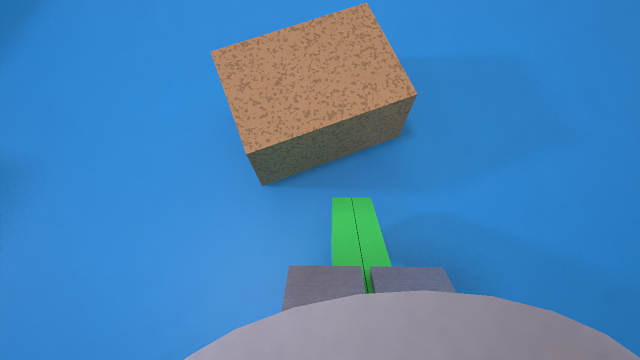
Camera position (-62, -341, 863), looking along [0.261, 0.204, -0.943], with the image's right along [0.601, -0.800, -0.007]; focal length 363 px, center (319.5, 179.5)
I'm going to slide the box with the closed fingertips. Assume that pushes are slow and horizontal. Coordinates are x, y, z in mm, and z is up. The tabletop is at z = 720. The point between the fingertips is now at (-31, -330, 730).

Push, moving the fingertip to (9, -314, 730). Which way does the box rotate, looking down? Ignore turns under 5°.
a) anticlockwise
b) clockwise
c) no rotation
a

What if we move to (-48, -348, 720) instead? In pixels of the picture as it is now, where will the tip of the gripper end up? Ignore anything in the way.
(361, 290)

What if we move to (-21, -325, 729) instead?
(354, 189)
